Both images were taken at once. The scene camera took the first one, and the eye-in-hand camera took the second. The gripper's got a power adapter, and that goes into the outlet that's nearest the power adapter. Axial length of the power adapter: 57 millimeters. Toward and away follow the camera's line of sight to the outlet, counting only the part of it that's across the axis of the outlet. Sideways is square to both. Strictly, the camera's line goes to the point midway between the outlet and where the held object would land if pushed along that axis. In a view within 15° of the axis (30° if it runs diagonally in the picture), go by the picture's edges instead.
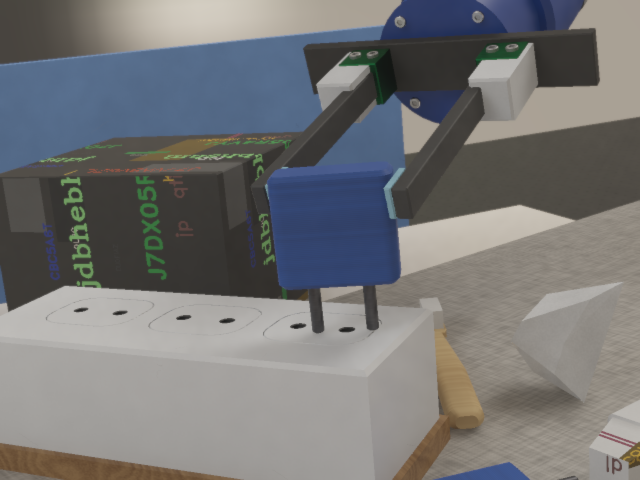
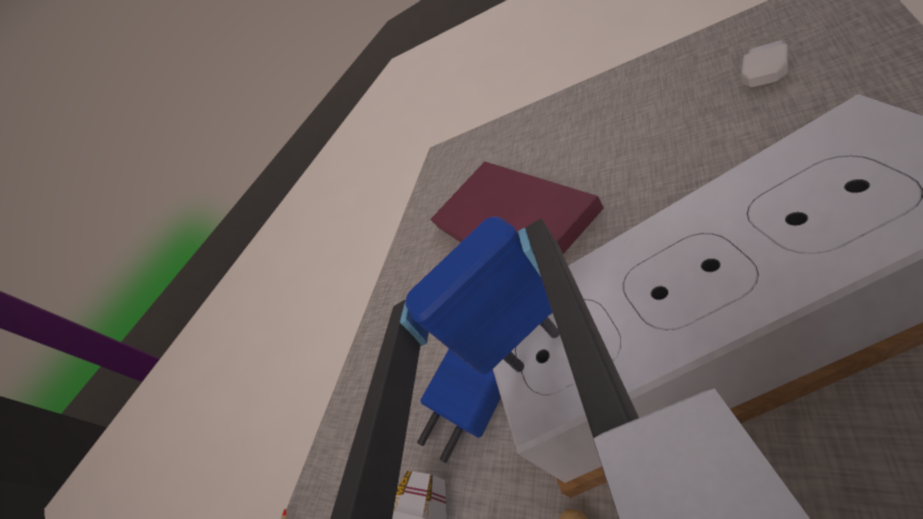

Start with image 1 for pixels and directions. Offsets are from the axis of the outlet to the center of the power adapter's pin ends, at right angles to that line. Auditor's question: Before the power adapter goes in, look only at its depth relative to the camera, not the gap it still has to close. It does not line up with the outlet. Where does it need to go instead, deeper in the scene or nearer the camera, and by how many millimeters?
Deeper in the scene, 6.9 mm
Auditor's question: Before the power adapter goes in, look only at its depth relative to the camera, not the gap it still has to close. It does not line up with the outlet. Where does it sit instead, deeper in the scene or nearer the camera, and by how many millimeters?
Nearer the camera, 6.9 mm
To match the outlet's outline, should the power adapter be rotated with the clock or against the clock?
with
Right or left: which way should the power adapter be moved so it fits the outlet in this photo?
left
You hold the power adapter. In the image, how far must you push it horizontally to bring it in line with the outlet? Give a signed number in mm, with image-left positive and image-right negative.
+8.1 mm
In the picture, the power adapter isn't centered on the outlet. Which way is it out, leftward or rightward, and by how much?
Rightward, 8.1 mm
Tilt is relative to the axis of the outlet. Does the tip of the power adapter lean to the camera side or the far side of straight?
It leans to the far side, by 2°.
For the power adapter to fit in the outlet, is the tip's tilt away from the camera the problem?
Yes
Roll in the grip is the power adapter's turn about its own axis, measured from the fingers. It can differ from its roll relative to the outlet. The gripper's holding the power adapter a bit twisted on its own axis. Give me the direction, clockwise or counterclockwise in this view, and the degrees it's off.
Counterclockwise, 21°
